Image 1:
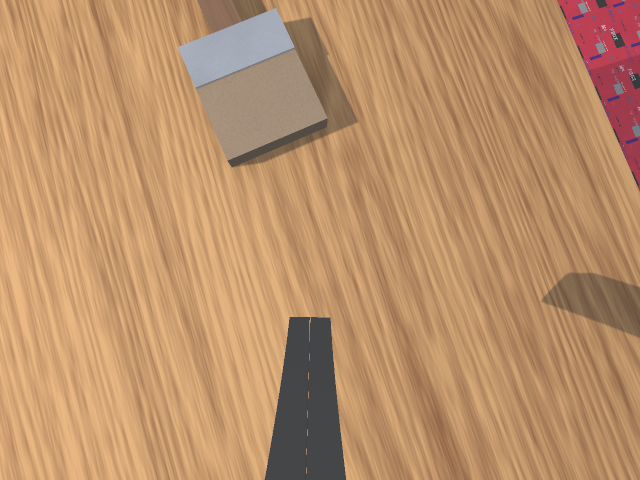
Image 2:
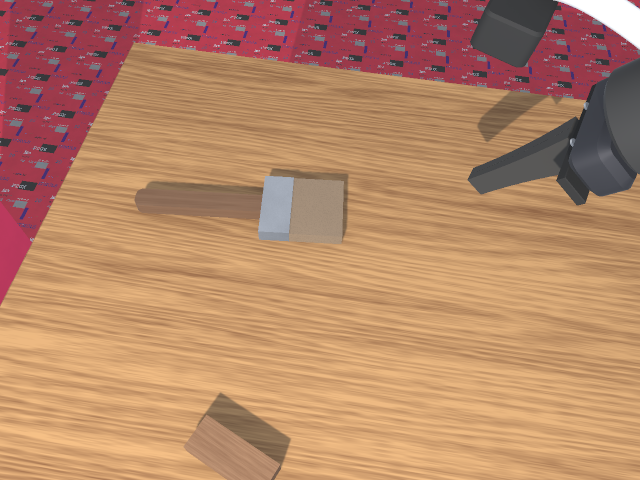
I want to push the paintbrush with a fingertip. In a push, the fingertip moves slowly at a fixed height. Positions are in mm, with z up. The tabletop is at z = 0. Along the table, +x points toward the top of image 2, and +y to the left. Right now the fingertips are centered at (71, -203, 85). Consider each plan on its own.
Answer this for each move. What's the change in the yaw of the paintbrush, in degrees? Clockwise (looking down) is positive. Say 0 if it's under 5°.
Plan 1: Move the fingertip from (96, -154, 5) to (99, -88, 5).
0
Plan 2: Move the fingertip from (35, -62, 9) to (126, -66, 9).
-31
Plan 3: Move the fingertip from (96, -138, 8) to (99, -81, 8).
0
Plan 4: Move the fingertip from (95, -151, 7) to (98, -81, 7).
0
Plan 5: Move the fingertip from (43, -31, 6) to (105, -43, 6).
0
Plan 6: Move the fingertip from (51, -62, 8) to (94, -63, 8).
-15
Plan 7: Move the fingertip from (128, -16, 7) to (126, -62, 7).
20
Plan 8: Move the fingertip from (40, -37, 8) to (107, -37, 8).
17
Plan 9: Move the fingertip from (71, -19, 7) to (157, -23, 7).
46
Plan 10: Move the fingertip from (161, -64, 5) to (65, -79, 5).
38
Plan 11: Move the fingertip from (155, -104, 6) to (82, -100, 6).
27
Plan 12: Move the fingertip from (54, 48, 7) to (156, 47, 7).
30
